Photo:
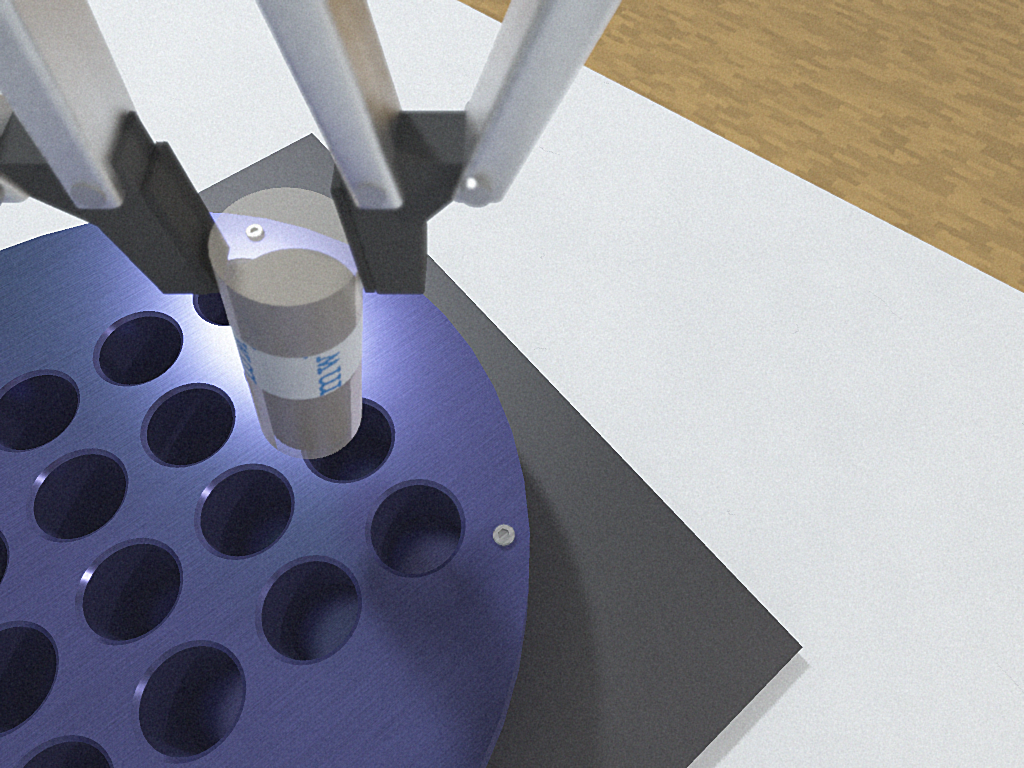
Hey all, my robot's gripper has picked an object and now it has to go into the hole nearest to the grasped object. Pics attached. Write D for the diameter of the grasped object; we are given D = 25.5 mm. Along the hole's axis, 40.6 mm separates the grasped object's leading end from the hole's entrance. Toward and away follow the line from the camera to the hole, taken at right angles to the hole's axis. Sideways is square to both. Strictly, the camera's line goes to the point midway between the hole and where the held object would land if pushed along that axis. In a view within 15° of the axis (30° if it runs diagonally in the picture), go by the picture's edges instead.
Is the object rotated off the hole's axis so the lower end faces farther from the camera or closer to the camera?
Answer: farther
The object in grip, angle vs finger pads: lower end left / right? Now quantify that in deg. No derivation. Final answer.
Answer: left, 11.2 degrees
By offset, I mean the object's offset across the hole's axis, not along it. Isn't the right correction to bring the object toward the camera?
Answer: No
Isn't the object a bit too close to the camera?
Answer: Yes
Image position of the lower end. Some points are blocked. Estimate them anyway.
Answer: (311, 414)
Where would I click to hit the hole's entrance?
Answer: (348, 438)
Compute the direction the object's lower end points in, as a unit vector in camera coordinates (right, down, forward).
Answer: [-0.19, 0.47, 0.86]
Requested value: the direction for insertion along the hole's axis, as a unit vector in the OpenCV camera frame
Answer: [0.00, 0.48, 0.88]
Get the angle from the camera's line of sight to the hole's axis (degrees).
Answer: 26.8 degrees
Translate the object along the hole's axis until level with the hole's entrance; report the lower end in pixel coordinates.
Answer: (345, 470)
